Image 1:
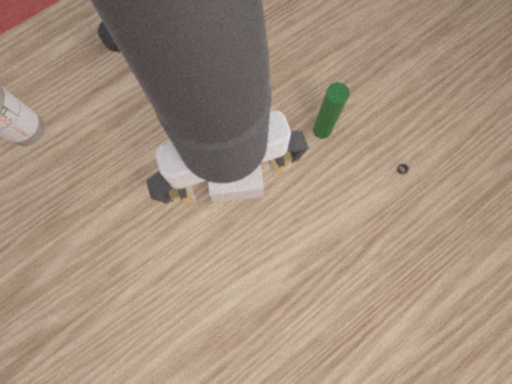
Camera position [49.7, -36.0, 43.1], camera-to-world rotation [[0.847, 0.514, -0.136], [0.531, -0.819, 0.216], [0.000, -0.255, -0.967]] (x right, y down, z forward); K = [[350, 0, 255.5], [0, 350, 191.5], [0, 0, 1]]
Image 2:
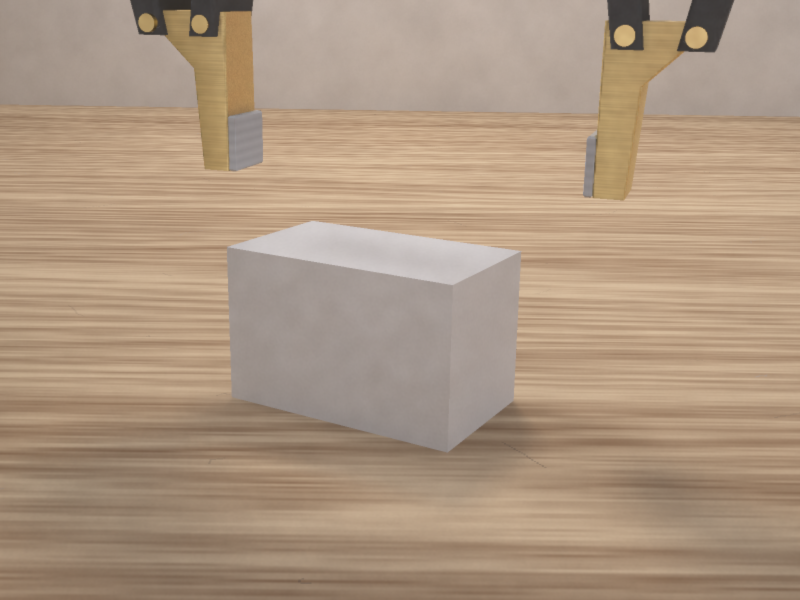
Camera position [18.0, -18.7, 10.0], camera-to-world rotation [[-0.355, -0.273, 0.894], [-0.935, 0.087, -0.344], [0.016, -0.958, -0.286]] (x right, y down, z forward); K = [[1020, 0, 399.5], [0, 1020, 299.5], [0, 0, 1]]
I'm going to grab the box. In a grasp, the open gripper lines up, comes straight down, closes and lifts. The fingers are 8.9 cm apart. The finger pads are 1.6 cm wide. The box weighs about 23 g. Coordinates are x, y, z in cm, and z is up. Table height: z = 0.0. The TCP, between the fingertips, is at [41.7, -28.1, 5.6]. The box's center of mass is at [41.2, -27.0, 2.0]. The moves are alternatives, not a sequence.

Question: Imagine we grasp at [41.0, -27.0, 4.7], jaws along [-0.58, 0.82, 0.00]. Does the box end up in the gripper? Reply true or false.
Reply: false

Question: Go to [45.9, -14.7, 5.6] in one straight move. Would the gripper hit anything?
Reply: Yes

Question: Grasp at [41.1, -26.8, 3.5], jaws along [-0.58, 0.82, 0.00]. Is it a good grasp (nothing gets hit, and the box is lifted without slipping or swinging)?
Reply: Yes

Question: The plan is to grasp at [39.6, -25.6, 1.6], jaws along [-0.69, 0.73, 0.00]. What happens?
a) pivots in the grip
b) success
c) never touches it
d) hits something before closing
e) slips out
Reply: b

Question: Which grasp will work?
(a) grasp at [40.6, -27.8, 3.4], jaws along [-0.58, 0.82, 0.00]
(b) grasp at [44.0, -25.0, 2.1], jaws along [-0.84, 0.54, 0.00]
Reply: (a)

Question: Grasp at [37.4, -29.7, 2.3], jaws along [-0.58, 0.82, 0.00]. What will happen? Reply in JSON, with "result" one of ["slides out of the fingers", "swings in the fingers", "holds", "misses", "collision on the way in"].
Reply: {"result": "misses"}

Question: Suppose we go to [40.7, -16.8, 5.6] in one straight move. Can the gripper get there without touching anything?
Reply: No.

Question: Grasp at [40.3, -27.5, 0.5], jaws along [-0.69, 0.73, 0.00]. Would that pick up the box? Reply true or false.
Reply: true

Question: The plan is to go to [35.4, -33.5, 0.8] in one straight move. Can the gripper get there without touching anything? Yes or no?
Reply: No

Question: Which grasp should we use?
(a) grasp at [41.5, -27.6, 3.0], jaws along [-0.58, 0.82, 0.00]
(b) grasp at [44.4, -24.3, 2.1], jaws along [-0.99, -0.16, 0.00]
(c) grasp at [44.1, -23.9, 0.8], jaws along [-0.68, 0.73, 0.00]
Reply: (a)

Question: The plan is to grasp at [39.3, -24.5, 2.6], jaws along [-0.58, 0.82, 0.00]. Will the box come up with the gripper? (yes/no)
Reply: no

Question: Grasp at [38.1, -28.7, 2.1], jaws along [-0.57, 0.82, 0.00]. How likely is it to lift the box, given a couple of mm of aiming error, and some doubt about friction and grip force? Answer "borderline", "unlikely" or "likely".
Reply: borderline
